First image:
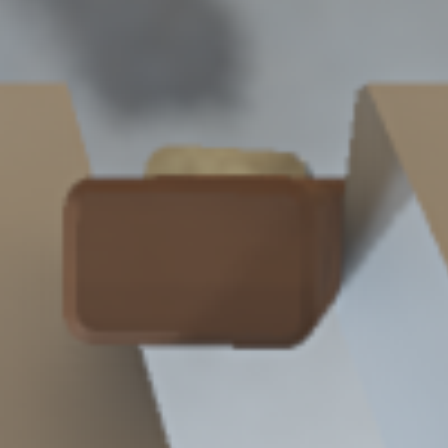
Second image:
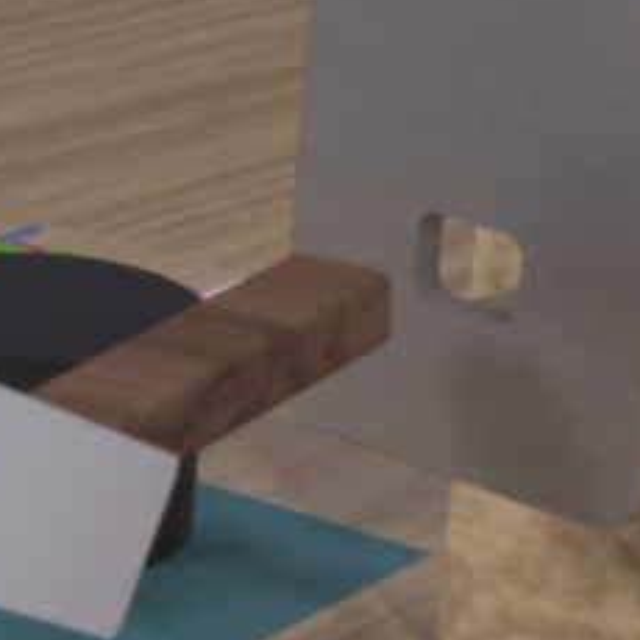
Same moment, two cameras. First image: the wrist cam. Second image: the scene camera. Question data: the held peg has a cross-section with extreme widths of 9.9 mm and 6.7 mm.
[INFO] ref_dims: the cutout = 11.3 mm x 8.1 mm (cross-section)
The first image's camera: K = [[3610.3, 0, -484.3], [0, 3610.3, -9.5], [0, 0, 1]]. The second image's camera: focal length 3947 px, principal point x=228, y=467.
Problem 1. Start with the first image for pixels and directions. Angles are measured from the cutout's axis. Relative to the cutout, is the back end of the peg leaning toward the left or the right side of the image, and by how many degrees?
Toward the left side, 9 degrees
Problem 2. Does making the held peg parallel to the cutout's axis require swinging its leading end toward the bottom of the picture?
no
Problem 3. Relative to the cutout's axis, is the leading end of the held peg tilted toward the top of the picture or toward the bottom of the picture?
down
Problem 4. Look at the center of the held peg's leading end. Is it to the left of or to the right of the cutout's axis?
right
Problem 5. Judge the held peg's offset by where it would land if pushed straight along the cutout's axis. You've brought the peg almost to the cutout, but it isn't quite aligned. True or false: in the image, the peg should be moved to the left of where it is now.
True
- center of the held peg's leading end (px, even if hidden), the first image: x=277, y=228
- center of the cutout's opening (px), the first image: x=226, y=208
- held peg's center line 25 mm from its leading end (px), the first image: x=259, y=235
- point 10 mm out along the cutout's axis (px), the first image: x=243, y=220
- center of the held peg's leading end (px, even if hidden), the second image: x=342, y=296
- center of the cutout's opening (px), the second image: x=466, y=269
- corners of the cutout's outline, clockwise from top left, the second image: x=418, y=207, x=523, y=240, x=514, y=331, x=410, y=297
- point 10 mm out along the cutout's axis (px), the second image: x=391, y=291
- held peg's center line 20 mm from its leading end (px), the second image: x=212, y=367
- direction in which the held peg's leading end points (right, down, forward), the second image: [0.53, -0.32, 0.79]
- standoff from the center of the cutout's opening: 14.6 mm
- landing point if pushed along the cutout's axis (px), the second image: x=451, y=264
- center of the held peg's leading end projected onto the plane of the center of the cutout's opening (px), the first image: x=250, y=210
